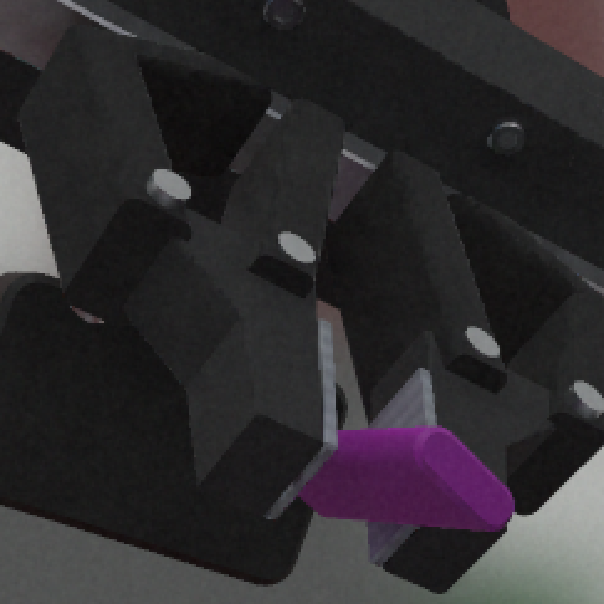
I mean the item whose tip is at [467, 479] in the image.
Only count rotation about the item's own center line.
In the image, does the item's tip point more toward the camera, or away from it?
Toward
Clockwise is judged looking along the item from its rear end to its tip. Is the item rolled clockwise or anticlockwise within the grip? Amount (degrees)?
Anticlockwise, 19 deg
